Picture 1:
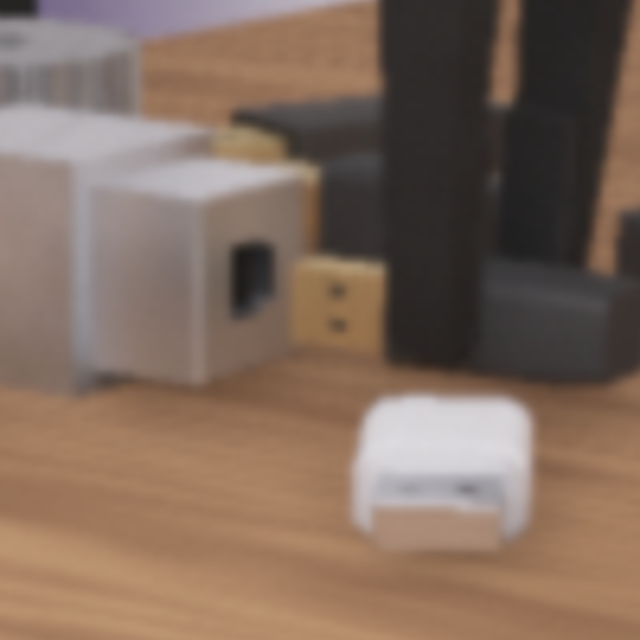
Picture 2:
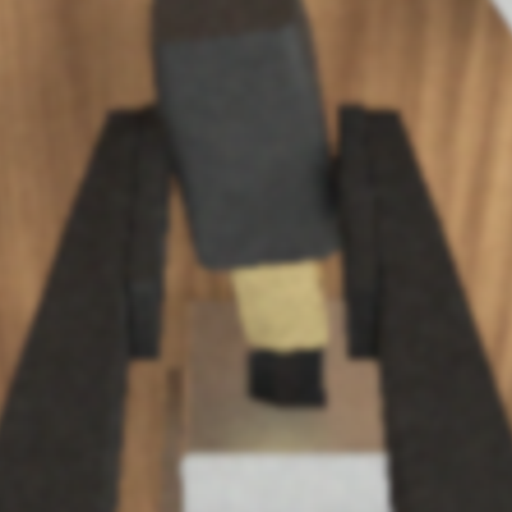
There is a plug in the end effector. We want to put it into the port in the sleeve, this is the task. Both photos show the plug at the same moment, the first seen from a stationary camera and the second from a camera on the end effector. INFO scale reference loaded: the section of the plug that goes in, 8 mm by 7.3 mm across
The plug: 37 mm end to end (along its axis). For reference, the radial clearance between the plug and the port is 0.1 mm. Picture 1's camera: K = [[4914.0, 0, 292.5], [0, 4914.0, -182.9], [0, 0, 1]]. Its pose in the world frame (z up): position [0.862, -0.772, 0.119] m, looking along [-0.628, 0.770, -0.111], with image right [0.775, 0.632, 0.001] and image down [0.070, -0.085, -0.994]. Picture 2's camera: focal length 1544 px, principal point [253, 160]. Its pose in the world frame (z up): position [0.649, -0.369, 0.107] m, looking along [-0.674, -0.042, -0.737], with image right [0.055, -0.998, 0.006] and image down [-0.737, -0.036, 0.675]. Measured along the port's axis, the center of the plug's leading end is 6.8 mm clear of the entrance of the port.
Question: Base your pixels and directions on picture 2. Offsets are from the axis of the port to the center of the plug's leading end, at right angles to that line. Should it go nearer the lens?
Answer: Yes

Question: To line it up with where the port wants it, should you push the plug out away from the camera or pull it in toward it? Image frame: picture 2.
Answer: Pull in

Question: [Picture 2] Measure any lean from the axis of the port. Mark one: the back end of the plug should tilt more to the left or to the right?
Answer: right

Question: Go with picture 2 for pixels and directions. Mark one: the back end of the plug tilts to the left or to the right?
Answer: left
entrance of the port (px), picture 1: [252, 278]
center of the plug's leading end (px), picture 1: [304, 296]
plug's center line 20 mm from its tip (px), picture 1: [477, 316]
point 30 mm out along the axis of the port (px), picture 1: [488, 313]
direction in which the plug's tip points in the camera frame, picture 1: [-0.89, -0.06, 0.46]
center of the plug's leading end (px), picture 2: [287, 318]
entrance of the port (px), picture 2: [285, 374]
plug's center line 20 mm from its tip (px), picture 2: [255, 161]
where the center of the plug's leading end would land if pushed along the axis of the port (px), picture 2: [286, 365]
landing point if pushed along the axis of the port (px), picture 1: [252, 288]
